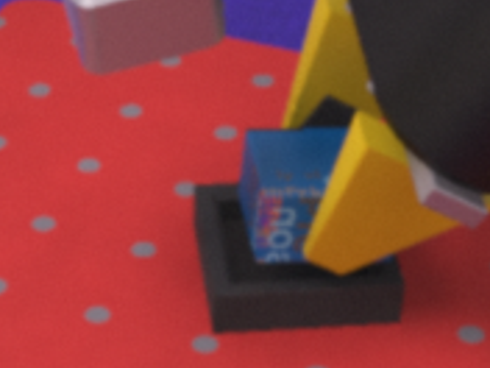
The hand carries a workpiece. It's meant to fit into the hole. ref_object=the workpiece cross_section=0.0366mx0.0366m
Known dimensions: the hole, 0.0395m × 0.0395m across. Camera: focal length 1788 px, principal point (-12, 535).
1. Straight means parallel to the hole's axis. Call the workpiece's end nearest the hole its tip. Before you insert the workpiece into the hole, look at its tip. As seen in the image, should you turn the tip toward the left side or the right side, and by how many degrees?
The right side, 2.4 degrees

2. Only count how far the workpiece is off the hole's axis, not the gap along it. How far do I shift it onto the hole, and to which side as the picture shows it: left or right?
4.3 mm to the left

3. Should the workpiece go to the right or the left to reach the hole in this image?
The left

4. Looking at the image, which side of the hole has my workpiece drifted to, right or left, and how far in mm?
Right, 4.3 mm

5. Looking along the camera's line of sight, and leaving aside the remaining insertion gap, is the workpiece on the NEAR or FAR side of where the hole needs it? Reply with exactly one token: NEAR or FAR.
NEAR

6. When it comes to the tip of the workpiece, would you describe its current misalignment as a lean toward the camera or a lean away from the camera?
Toward

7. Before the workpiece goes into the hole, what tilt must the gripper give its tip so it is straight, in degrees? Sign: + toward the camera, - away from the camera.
-5.7°
